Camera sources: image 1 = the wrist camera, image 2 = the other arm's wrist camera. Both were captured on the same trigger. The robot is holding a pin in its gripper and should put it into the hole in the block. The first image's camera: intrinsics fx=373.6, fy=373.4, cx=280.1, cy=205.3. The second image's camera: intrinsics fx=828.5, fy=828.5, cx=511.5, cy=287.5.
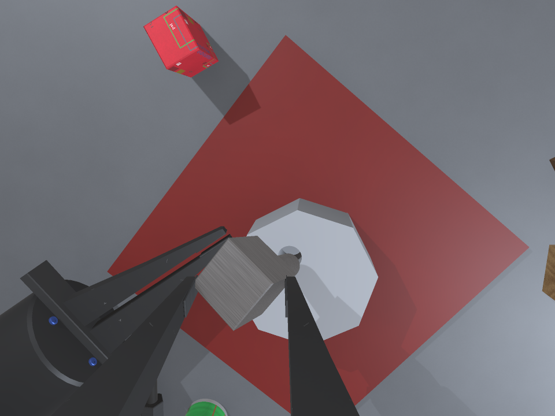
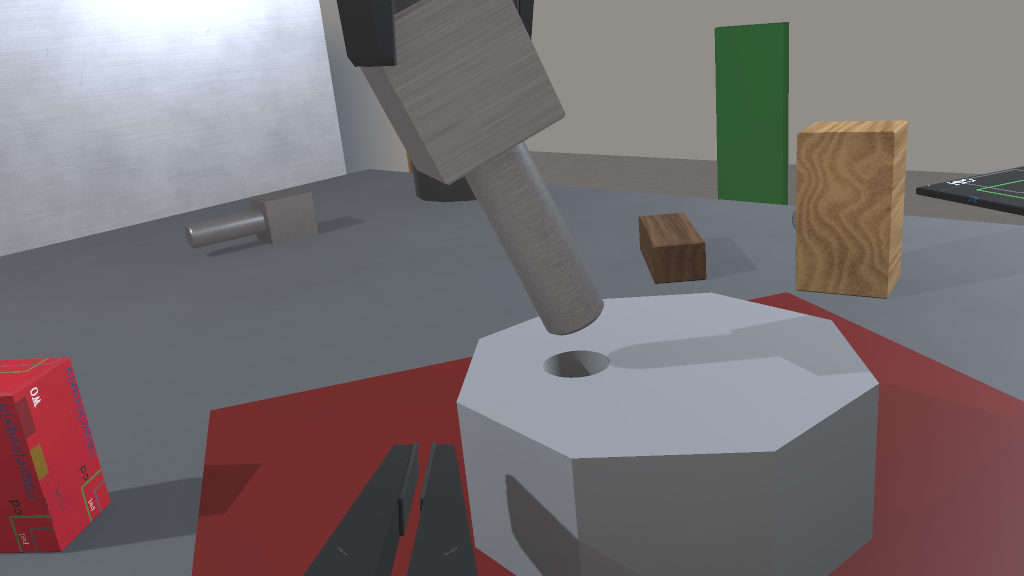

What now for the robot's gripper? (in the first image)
Tilt the pin's tail end 18 degrees to the right and 12 degrees further from the camera, pivoting on its tip. Move the pin 0.7 mm nearer to the camera. Then push it straight in.
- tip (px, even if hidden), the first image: (288, 265)
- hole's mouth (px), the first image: (289, 257)
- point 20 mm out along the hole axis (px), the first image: (287, 271)
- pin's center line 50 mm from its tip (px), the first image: (250, 277)
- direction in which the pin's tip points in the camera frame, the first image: [0.35, 0.04, 0.94]
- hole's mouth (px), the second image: (576, 363)
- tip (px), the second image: (576, 318)
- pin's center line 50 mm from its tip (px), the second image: (462, 97)
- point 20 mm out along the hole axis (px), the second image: (569, 272)
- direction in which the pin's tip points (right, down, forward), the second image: [0.44, 0.82, 0.35]
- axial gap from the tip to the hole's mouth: 9.9 mm
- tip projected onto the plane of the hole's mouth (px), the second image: (580, 363)
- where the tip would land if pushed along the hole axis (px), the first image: (290, 258)
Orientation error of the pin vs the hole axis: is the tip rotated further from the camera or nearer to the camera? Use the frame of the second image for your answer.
further
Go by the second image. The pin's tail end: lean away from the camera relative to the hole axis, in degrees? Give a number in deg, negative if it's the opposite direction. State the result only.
-6
